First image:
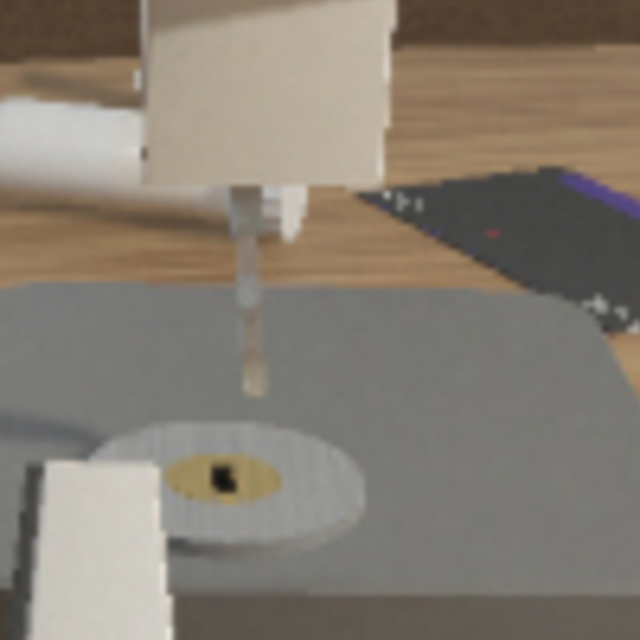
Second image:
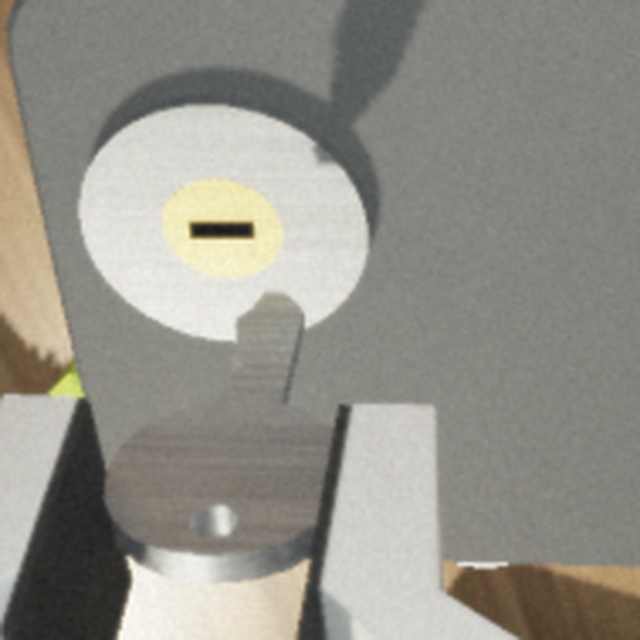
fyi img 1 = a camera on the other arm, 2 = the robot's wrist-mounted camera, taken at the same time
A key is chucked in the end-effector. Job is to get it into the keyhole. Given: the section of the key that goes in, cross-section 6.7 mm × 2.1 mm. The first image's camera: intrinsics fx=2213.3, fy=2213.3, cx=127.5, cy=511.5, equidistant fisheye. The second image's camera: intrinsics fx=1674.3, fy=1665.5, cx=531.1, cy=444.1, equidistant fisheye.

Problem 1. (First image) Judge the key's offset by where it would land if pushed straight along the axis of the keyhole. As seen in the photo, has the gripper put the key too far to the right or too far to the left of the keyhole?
It has put it too far to the right.
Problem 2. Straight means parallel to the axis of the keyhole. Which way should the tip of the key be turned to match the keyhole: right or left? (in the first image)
Left
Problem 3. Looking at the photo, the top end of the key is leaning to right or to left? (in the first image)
left
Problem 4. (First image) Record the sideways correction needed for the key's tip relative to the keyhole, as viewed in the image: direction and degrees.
Left, 5°
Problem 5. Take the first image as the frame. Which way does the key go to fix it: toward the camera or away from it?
Toward the camera, 6.6 mm.
